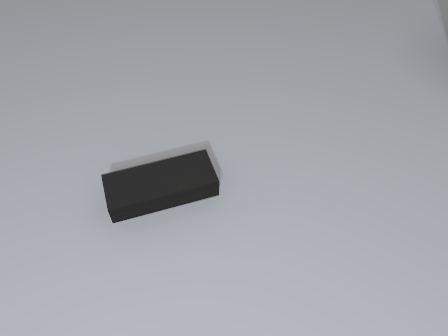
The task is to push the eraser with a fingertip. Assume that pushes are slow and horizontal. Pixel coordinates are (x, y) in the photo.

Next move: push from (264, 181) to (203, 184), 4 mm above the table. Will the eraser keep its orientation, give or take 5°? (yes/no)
yes
